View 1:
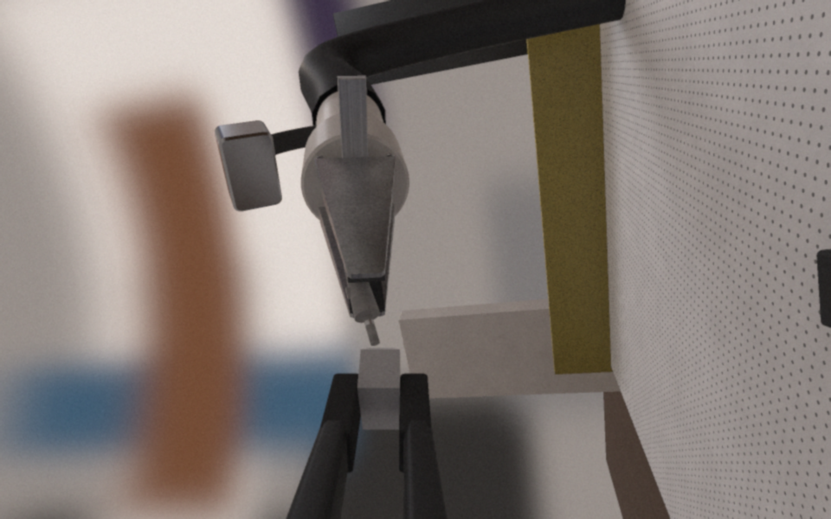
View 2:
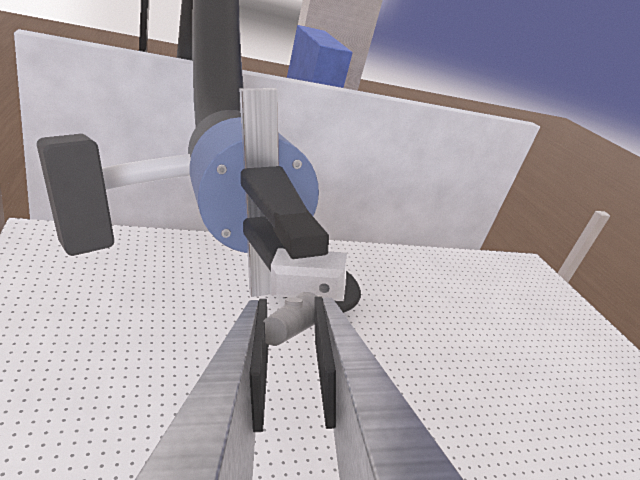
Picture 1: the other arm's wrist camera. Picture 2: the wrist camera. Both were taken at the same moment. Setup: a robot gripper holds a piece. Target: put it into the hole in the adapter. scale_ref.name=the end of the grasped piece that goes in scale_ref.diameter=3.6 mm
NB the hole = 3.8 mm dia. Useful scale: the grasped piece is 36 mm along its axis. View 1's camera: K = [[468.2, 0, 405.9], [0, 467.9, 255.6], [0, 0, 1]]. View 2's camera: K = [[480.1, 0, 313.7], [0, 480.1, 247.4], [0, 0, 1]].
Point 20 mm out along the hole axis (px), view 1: [385, 330]
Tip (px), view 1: [375, 343]
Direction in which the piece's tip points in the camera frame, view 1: [0.29, 0.80, -0.53]
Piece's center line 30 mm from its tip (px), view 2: [283, 324]
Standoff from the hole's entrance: 14.0 mm
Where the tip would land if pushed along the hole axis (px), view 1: [373, 376]
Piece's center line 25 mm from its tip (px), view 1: [359, 287]
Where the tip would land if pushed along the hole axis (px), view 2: [324, 279]
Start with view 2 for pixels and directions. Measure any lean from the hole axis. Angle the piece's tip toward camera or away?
toward
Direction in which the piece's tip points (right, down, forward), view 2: [0.33, -0.11, 0.94]
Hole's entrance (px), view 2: [324, 288]
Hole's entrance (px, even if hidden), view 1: [383, 376]
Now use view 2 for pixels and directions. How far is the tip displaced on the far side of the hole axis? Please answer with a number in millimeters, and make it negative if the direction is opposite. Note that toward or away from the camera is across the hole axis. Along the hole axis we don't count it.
-3.5
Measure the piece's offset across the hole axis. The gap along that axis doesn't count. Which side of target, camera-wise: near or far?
Near.
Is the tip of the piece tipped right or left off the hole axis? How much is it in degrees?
Right, 16°
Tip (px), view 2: [320, 300]
